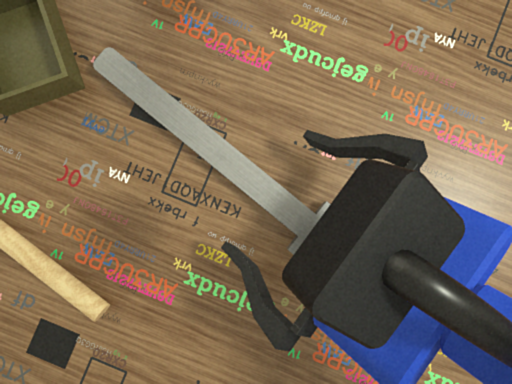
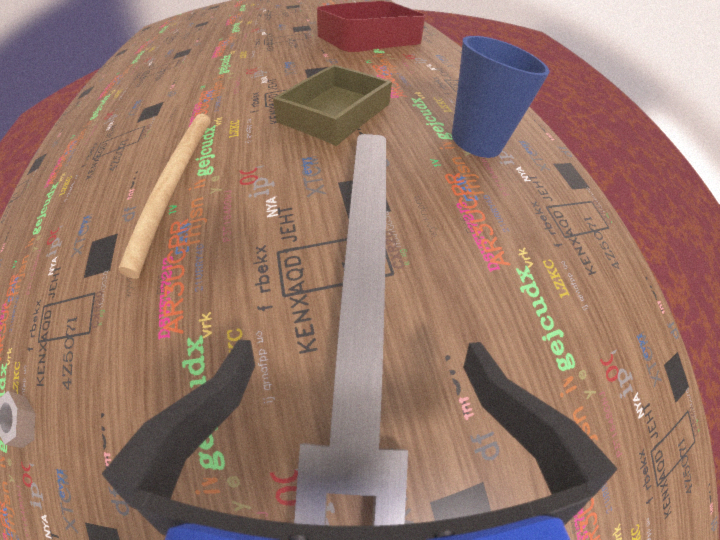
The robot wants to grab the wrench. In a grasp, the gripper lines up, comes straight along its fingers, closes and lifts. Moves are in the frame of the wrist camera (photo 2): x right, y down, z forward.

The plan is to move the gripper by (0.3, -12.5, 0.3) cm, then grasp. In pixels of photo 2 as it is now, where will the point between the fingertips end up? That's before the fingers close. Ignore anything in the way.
(366, 106)

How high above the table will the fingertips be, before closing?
9.2 cm

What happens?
The fingers miss it, and close on air.

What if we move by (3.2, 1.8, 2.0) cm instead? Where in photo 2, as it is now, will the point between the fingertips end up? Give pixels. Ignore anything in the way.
(420, 378)

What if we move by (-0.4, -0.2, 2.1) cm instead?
(353, 342)
